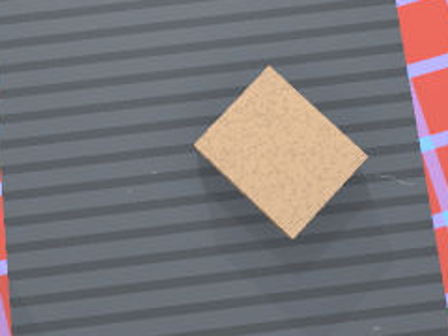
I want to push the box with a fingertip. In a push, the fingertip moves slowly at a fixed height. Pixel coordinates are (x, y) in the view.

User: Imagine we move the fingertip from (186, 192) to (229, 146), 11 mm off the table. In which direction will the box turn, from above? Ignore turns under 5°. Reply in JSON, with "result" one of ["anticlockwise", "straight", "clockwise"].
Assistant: {"result": "clockwise"}
